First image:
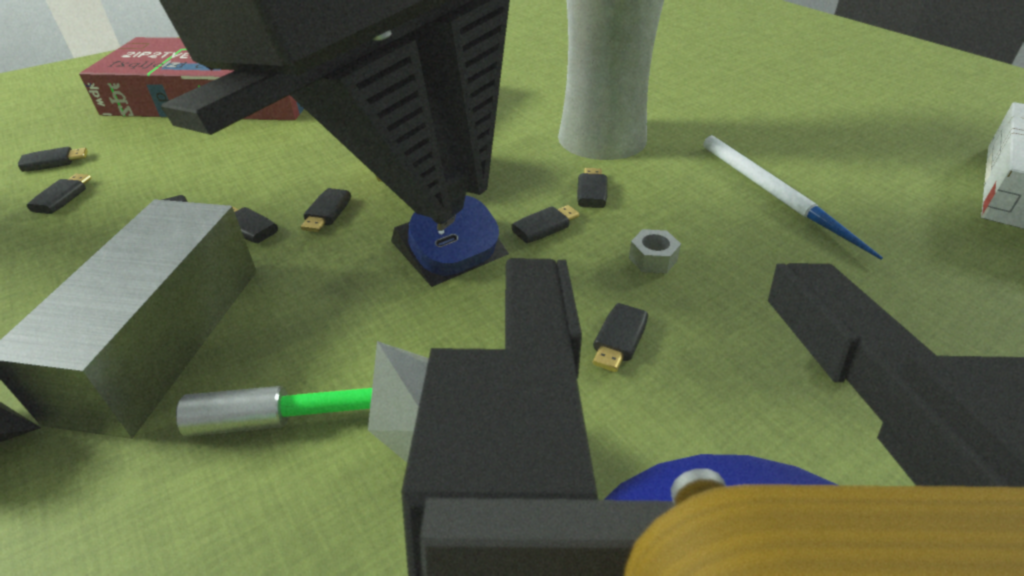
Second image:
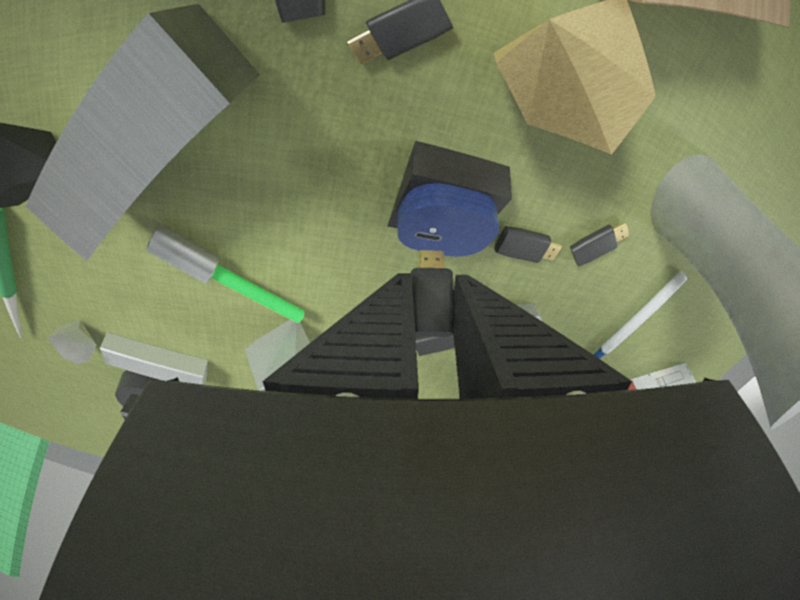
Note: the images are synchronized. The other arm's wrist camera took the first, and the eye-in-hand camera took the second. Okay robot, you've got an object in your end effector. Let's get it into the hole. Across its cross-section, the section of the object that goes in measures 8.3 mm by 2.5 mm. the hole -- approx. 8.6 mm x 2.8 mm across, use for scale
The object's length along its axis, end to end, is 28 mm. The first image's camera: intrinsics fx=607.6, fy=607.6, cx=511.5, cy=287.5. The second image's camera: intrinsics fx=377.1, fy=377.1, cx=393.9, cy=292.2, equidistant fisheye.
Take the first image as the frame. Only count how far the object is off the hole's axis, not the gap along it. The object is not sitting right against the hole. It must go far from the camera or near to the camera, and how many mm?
Near to the camera, by 1.8 mm.

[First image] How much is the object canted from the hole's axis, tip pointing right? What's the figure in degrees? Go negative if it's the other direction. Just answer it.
0

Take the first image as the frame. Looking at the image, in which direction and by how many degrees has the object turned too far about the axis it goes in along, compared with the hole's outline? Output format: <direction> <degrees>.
counterclockwise 16

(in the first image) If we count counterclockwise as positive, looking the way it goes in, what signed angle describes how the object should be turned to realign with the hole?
-16°
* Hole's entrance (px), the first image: (446, 240)
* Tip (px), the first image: (445, 224)
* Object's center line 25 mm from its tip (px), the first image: (453, 179)
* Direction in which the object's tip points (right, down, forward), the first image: [-0.19, 0.50, 0.84]
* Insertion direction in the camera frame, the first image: [-0.19, 0.50, 0.84]
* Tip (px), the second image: (431, 251)
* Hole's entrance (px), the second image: (428, 236)
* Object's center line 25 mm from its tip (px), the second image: (432, 325)
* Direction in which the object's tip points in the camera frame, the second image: [0.03, -0.91, 0.41]
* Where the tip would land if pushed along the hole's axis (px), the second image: (430, 233)
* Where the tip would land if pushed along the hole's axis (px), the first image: (443, 236)
